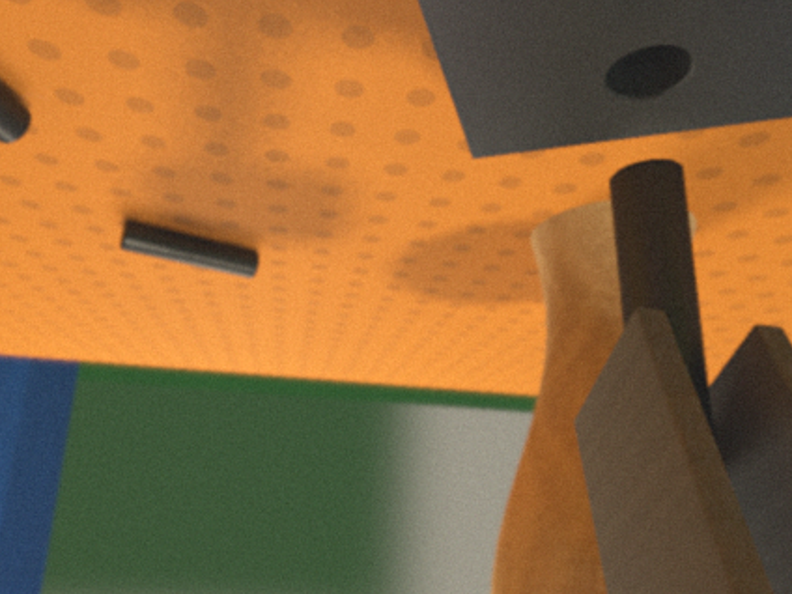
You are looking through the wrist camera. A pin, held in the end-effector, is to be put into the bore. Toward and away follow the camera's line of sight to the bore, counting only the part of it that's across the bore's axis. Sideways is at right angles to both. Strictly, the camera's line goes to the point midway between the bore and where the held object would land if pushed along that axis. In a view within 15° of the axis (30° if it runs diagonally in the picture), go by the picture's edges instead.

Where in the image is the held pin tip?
x=644, y=170

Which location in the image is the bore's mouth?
x=648, y=74

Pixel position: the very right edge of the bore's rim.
x=692, y=64

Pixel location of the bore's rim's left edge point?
x=606, y=83

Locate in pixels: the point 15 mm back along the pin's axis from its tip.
x=656, y=280

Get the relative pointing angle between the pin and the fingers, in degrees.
39°

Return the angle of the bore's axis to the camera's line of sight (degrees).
55°

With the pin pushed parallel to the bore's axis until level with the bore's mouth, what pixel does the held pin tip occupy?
x=639, y=78

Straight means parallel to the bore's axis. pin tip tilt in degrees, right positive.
-2

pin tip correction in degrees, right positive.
2

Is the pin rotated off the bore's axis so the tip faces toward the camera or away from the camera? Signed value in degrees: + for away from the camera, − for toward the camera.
-8
